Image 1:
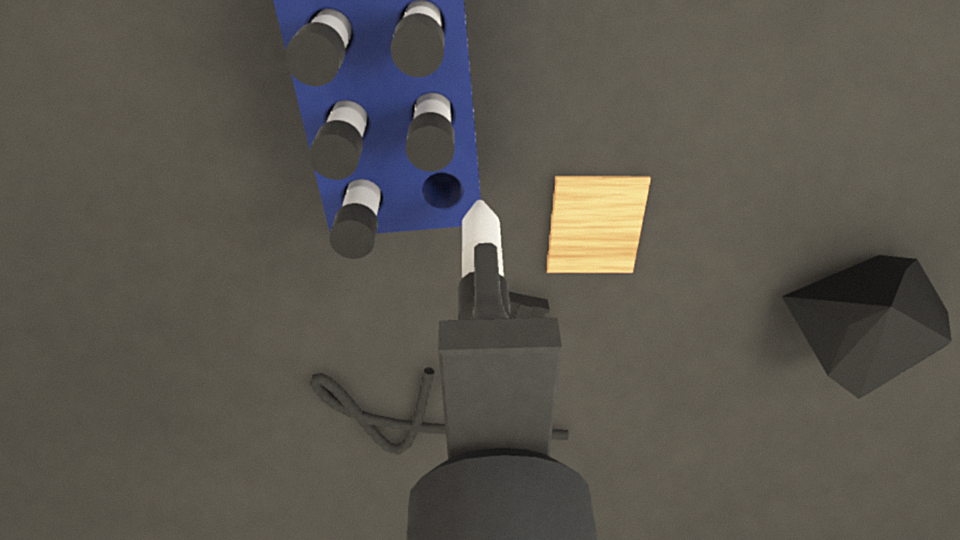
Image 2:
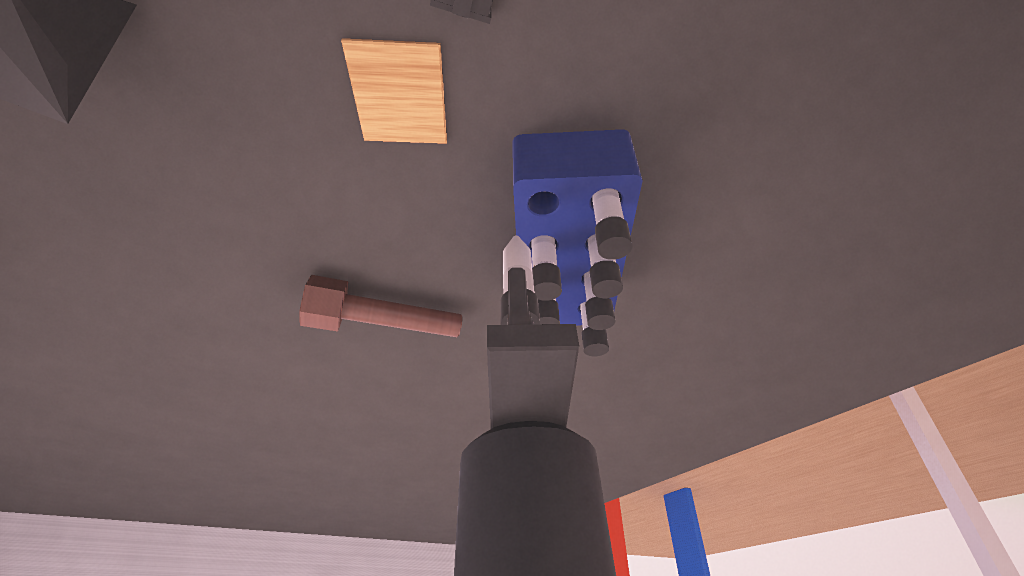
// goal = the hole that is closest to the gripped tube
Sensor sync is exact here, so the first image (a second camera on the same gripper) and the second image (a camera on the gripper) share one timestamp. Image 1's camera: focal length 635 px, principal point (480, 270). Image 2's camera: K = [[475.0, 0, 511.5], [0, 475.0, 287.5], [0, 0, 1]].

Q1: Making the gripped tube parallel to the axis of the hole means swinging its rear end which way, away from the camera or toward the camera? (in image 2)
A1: Away
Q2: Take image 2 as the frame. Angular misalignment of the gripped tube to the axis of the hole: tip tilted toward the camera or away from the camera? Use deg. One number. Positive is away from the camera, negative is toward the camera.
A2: 9
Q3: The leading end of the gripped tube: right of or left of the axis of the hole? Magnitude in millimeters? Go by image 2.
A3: 12.0 mm left
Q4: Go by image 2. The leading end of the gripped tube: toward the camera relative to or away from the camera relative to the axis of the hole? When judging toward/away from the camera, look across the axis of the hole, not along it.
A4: Away
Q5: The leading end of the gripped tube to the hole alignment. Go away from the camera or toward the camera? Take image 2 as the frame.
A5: Toward
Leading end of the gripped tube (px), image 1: (479, 203)
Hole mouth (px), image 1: (442, 191)
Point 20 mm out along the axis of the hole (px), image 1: (441, 222)
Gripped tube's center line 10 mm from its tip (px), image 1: (480, 224)
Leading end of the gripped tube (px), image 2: (516, 238)
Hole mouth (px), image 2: (543, 204)
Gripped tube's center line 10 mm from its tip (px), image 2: (516, 254)
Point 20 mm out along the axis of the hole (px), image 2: (546, 239)
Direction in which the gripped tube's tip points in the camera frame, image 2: [-0.02, -0.69, 0.73]
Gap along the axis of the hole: 15.8 mm
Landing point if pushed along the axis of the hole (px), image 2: (515, 210)
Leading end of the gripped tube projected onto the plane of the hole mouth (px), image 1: (478, 180)
